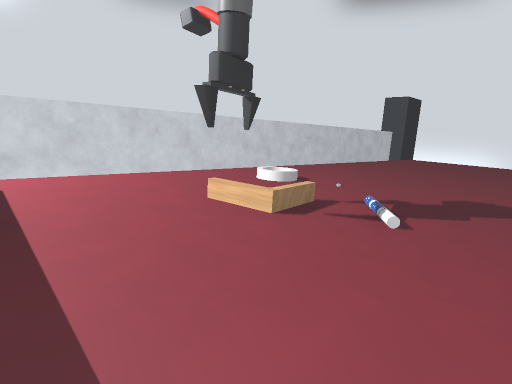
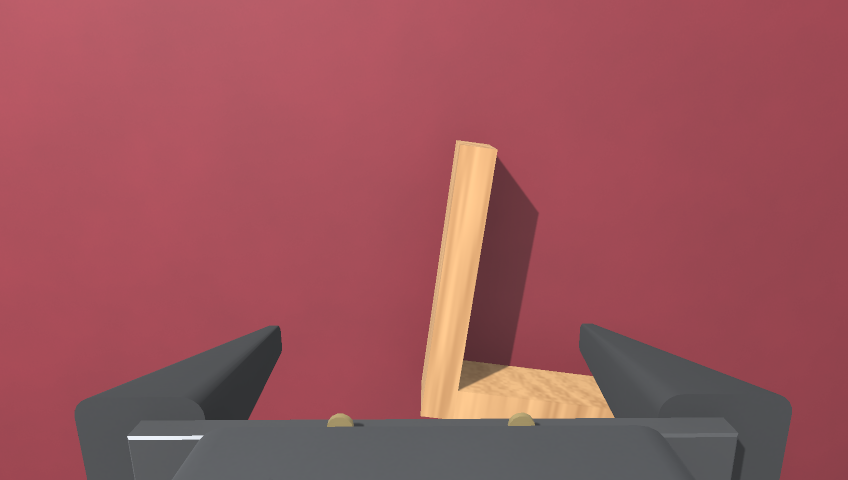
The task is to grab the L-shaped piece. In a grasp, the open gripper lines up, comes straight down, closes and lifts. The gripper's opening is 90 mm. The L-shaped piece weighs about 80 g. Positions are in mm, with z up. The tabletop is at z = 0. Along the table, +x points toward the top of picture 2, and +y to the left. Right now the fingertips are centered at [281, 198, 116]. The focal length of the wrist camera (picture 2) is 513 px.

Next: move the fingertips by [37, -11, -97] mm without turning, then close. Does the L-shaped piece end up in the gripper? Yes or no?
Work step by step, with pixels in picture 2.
Open fingertips: [355, 175] and [548, 173]
Their height above the table: 19 mm
Way in: clear.
The fingers overlap it by 14 mm from their tips.
Width at the pads: 16 mm
Once gripped, the pads press on it head-on.
Weight: about 80 g
Center of mass: [503, 336], 86 mm horizontally from the middle of where it's gripped
The pads can hold that.
Answer: Yes
